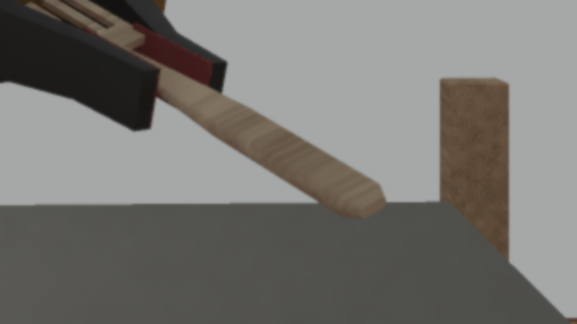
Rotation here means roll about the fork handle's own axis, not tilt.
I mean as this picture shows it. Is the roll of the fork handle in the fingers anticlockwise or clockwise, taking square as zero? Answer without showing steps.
Anticlockwise
